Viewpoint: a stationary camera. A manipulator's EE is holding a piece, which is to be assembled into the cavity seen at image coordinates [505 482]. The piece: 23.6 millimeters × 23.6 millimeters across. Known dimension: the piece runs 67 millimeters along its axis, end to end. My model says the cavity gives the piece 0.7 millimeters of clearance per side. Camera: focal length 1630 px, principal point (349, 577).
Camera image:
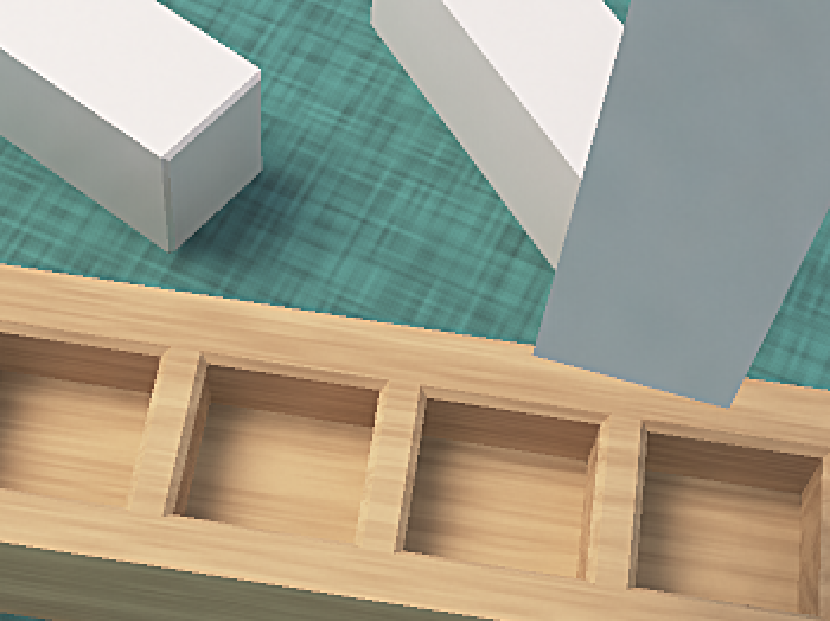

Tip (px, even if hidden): (648, 307)
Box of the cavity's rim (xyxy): [403, 393, 602, 575]
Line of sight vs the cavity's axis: 31°
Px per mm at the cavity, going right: 7.2
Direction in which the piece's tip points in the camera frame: [-0.06, 0.44, 0.90]
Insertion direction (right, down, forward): [-0.05, 0.44, 0.90]
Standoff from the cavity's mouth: 36 mm
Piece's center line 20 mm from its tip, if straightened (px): (687, 198)
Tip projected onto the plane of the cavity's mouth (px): (593, 461)
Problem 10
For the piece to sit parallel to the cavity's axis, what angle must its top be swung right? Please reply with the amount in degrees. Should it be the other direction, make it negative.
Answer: -1
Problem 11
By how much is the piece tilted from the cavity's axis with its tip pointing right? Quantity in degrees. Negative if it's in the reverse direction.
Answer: -1
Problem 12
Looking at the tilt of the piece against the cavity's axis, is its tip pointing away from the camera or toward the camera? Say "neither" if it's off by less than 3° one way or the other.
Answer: neither
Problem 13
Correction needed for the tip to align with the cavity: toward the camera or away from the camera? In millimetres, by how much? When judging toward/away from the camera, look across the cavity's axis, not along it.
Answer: 7 mm toward
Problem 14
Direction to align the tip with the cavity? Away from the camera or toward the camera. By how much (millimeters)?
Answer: 7 mm toward
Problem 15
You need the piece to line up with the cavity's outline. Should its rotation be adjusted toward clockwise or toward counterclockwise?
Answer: It should be adjusted toward counterclockwise.
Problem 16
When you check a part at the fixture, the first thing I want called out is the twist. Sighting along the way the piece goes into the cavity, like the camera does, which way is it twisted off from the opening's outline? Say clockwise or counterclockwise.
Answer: clockwise
